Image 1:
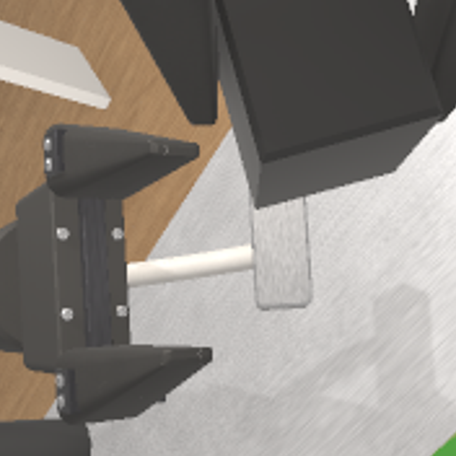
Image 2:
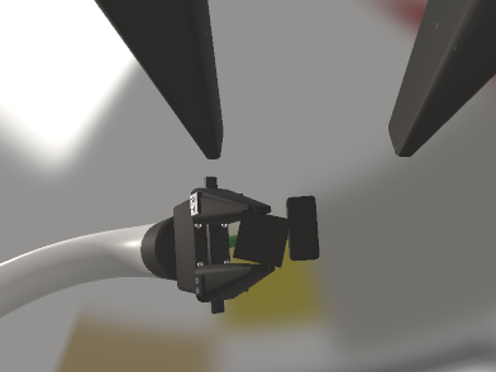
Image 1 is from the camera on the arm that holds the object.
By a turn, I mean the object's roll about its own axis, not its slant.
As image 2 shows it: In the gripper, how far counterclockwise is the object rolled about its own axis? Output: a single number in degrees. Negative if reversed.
-15.3
